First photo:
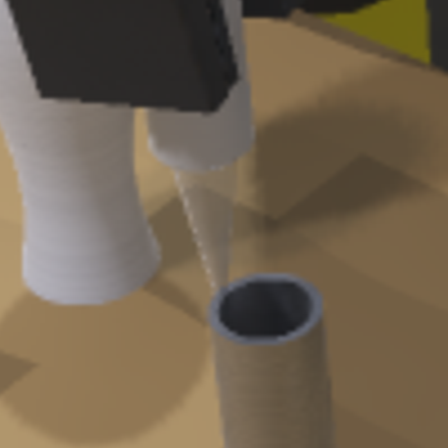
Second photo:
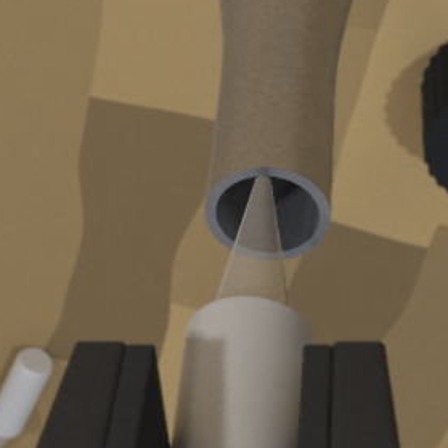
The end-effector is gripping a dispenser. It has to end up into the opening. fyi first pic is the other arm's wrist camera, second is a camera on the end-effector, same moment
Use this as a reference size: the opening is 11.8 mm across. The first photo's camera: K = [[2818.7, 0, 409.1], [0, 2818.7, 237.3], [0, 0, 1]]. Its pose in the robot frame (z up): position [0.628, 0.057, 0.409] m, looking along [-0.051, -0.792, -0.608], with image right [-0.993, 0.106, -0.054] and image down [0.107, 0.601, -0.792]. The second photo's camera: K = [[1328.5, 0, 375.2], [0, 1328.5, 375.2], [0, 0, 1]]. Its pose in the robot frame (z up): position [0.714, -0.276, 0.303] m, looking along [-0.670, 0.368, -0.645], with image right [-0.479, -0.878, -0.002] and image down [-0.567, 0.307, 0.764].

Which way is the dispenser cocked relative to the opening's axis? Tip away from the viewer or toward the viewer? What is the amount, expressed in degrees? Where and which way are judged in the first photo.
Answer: 0 degrees

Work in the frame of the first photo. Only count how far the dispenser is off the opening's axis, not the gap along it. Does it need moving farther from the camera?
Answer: No.

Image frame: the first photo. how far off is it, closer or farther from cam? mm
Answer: farther, 3 mm

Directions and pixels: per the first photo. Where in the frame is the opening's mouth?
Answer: [265, 308]

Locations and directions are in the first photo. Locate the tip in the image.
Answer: [220, 292]

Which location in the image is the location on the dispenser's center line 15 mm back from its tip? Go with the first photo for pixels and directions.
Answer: [208, 194]

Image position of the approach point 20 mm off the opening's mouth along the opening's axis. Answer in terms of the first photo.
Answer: [251, 178]

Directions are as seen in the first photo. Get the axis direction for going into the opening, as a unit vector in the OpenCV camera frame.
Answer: [0.05, 0.79, 0.61]

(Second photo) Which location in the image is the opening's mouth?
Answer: [267, 215]

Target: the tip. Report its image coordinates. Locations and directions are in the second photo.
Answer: [263, 181]

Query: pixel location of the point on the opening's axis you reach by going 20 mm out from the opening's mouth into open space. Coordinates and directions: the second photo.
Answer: [257, 347]

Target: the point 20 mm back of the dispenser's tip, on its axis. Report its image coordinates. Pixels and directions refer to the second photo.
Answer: [251, 315]

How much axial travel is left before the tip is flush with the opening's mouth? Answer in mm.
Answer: 1 mm

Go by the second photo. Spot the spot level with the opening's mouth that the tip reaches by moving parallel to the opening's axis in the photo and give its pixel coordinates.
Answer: [263, 175]

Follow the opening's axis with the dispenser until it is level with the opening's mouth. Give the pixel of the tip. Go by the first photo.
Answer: [221, 299]
